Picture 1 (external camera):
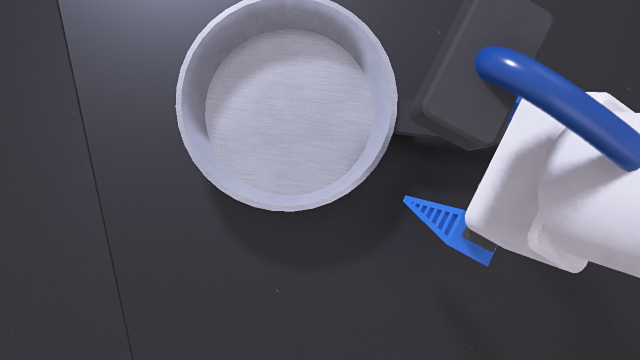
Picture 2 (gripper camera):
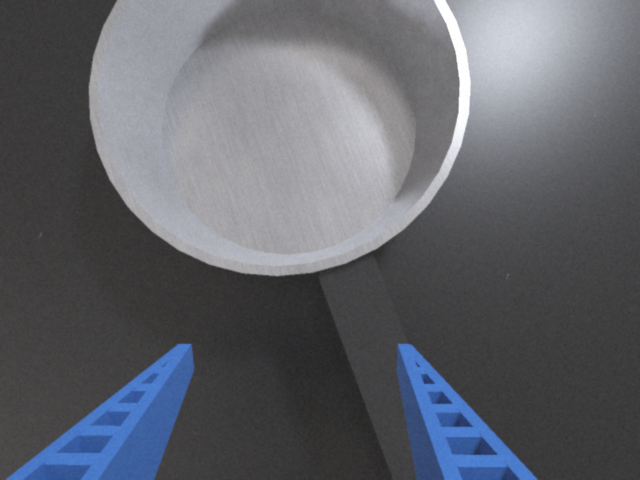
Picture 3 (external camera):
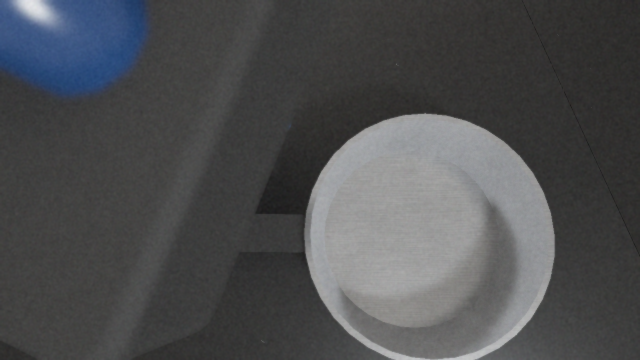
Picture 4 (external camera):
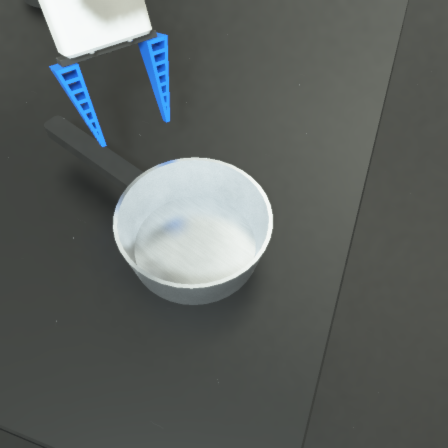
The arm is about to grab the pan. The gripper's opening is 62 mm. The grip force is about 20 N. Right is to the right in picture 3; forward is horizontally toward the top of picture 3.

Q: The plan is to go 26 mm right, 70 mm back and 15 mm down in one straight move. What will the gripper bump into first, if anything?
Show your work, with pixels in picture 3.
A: Path of the gripper's tip: (259, 180) to (310, 315)
Height above the table: 76 mm to 61 mm
Nothing is in the way.
Answer: Nothing
